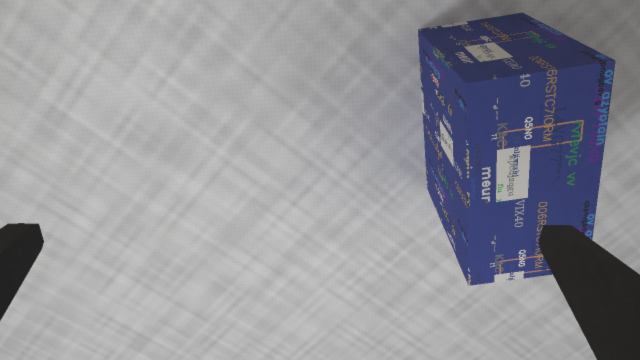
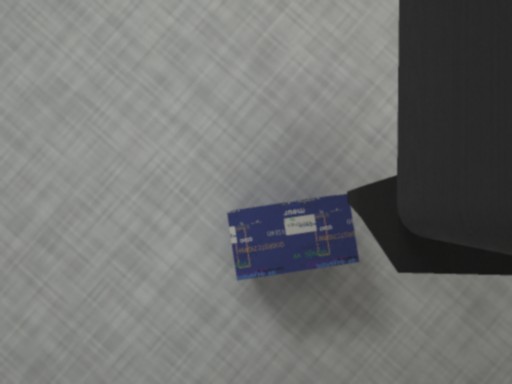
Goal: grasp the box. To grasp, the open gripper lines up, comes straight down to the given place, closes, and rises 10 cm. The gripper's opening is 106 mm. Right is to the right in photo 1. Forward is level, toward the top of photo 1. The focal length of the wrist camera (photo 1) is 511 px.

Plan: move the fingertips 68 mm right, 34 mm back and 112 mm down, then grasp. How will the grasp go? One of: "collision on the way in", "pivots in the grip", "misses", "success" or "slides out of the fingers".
success

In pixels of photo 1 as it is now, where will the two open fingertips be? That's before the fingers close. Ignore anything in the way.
(335, 148) and (574, 150)
